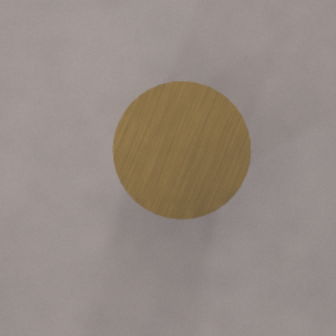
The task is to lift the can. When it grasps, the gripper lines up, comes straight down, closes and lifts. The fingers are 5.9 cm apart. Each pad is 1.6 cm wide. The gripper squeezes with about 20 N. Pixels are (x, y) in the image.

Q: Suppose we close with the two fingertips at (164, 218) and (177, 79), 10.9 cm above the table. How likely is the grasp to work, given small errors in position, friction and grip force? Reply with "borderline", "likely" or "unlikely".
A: likely
